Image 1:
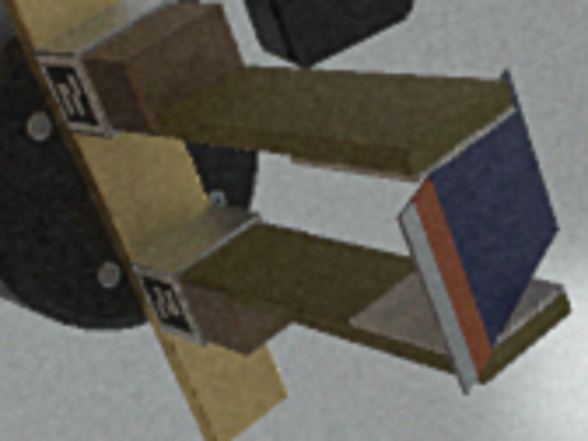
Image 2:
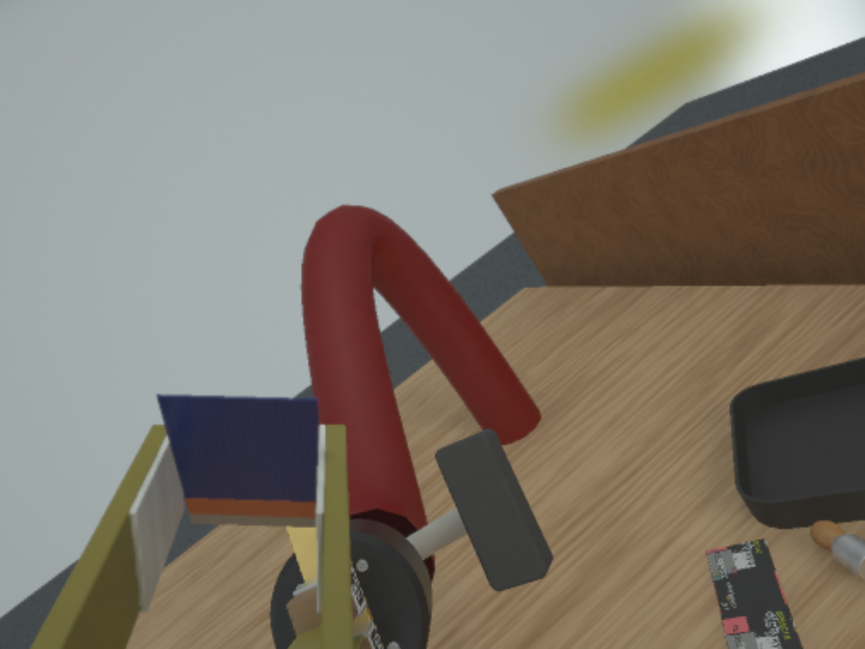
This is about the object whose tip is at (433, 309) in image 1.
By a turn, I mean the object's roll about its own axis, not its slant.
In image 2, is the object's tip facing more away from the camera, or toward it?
away

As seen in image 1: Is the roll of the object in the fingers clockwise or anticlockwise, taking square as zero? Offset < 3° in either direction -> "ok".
ok

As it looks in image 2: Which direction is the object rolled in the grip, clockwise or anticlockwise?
clockwise
